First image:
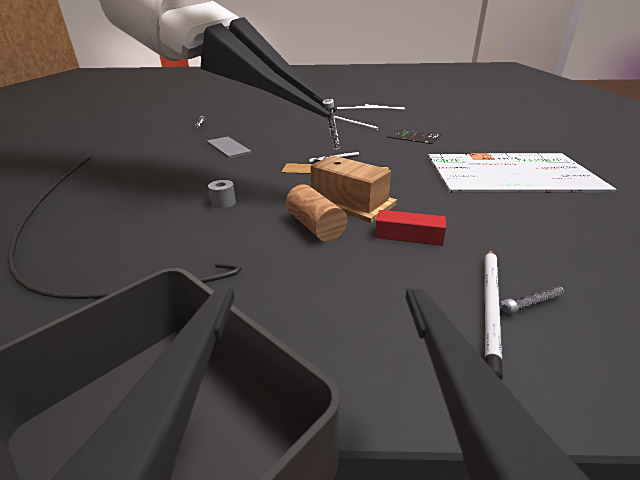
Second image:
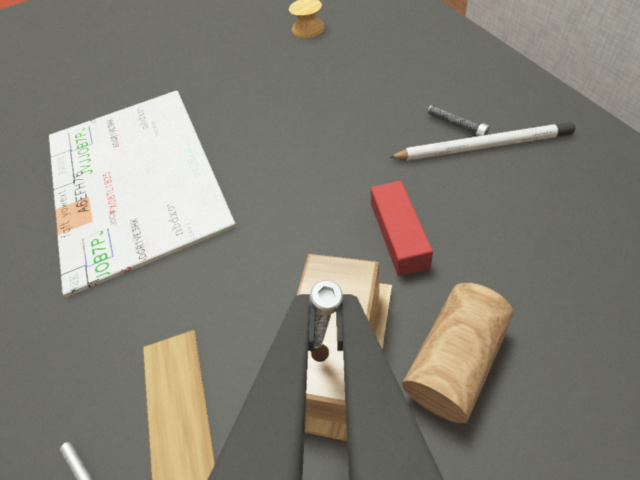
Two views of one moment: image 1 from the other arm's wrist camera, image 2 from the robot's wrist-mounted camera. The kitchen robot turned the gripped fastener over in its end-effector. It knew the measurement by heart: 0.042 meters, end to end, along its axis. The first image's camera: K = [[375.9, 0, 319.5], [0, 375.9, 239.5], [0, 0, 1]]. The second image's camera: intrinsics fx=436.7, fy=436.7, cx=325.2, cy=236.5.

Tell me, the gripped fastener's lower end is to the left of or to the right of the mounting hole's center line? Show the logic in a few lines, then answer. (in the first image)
Tip at (336, 148), mounting hole at (337, 163)
Gap along the axis ≈ 13.6 mm
Pushed straight in, it lands at (336, 163)
Its miss has a component of 0.7 px left
Scale that way ≈ 1.12 px/mm
Offset = 0.7 / 1.12 = 0.6 mm
Answer: Left
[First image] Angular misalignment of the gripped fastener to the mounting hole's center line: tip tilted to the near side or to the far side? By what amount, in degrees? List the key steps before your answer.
If it were straight, the gripped fastener would be seen about 72° from end-on
It's seen about 64° from end-on
Its upper end leans 72 - 64 = 8° to the near side, so its tip points to the far side
Answer: Far side, 8°
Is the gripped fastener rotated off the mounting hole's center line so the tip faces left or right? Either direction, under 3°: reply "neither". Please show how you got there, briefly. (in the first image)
Tip at (336, 148)
30 mm back along its center line: (330, 115)
If it were straight, that would be at (336, 112)
The difference has a component of 6.3 px left
At about 1.21 px/mm, that's 6.3 / 1.21 = 5.2 mm
Its upper end leans asin(5.2 / 30) = 10° that way, so its tip points right
Answer: Right
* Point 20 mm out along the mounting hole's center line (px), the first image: (337, 141)
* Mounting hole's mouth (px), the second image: (320, 352)
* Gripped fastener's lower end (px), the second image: (315, 340)
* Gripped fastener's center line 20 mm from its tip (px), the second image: (320, 321)
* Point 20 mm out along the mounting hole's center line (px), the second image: (313, 331)
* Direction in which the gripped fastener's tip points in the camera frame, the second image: [-0.10, 0.51, 0.85]
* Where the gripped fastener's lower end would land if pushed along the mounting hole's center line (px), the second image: (319, 354)
